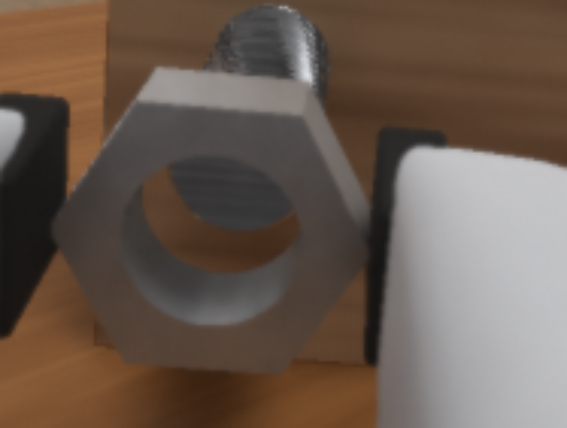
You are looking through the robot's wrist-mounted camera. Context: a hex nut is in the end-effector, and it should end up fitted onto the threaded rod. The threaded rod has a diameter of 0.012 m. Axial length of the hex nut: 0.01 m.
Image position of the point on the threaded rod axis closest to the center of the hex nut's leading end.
(236, 179)
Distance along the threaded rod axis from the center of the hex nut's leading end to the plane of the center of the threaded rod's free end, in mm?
4 mm
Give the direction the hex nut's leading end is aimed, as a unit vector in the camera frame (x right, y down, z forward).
[-0.07, -0.29, 0.95]
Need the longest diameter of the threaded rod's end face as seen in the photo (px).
149 px
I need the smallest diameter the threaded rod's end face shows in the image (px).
140 px
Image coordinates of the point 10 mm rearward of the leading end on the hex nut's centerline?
(211, 241)
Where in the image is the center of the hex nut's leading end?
(225, 196)
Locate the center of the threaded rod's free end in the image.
(240, 165)
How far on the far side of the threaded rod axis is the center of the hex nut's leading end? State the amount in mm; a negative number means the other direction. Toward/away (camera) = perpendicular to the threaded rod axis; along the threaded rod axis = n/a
+2
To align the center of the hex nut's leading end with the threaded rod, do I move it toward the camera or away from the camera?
toward
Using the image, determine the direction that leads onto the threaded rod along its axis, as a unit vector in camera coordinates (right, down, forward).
[-0.07, -0.29, 0.95]
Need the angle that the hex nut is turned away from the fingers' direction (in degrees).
1.7°
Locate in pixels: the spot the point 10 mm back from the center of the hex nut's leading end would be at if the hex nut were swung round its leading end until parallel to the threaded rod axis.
(211, 241)
